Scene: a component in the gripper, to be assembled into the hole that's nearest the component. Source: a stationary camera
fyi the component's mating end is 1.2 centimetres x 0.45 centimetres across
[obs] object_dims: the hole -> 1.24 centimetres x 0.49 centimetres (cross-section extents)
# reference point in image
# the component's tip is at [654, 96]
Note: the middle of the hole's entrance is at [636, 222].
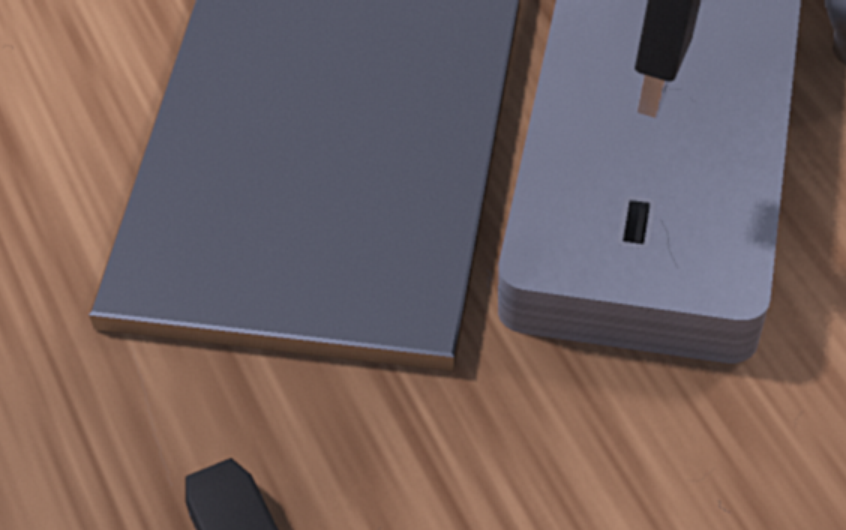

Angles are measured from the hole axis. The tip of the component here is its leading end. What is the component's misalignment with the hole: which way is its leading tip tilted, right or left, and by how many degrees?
Left, 3 degrees

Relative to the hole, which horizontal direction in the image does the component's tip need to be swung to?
Right

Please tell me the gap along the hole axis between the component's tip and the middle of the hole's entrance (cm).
2.98 cm

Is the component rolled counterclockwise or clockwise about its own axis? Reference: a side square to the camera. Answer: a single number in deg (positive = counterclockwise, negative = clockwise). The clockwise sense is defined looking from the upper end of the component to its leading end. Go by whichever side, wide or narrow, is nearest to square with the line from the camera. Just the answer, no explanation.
-8

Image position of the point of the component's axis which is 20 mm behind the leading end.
[669, 25]

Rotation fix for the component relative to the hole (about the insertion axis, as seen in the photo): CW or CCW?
CCW

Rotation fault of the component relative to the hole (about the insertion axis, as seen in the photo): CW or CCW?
CW

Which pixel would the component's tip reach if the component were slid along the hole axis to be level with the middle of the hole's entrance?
[641, 191]

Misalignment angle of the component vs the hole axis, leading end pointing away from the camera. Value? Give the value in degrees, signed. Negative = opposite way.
0

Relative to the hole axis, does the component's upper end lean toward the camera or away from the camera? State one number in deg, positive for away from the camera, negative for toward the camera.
0

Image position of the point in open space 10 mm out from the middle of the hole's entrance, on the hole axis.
[640, 192]

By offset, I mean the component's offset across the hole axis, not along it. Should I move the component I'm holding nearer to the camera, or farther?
I should move it nearer.

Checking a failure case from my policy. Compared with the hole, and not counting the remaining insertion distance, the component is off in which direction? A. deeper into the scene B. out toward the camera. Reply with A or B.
A

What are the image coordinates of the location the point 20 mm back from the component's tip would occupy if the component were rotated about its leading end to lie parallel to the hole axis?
[664, 24]

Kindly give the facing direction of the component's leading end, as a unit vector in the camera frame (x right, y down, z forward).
[-0.02, 0.52, 0.85]
